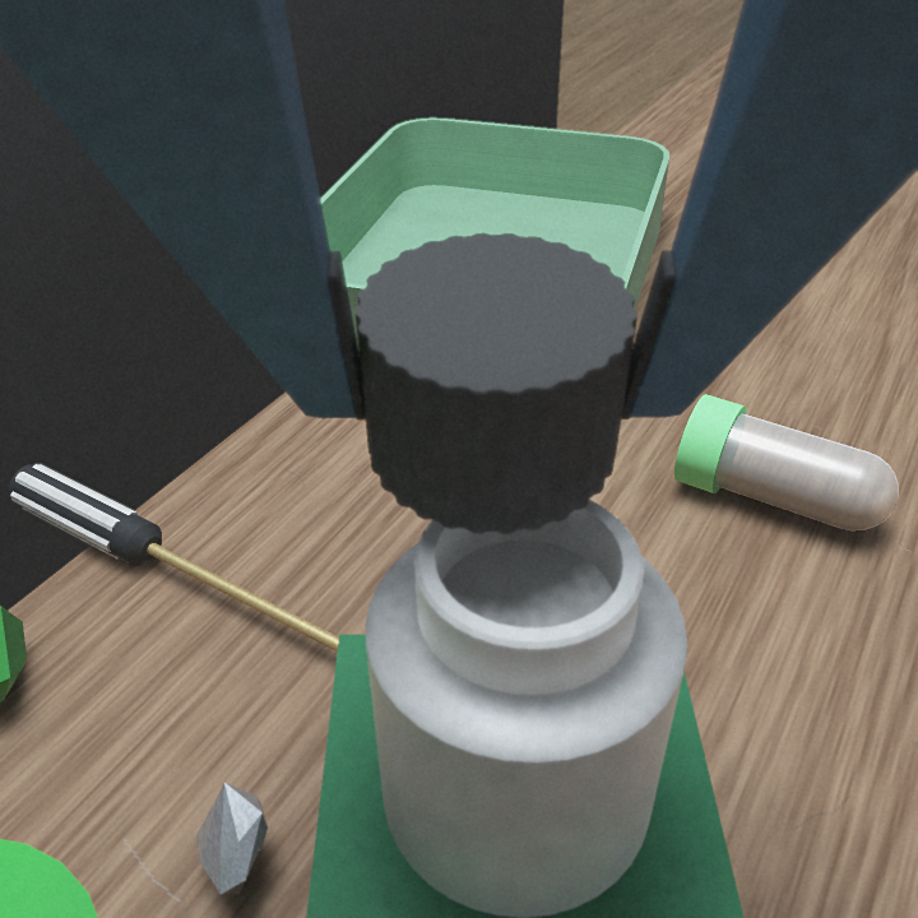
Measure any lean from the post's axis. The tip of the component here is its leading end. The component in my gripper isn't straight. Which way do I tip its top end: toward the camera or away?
Away from the camera.

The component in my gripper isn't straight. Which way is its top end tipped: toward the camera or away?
Toward the camera.

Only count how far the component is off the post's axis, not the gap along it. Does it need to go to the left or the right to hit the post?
right

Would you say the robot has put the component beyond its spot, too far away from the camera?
Yes
